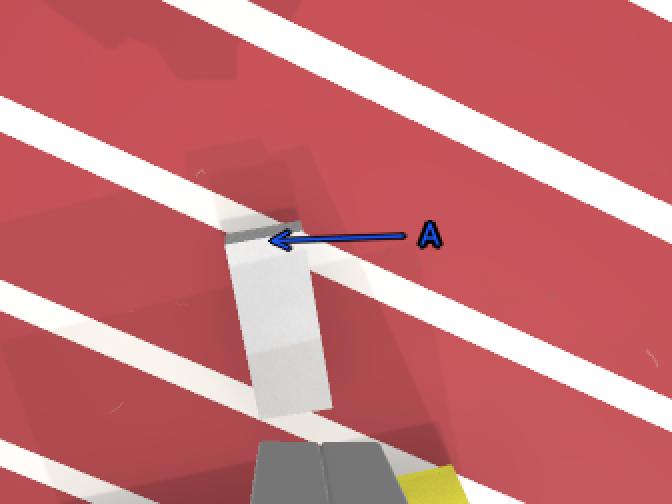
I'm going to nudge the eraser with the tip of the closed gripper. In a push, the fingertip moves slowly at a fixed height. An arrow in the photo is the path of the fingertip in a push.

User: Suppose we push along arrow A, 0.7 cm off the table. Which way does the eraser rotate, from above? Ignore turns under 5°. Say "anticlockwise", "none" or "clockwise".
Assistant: anticlockwise
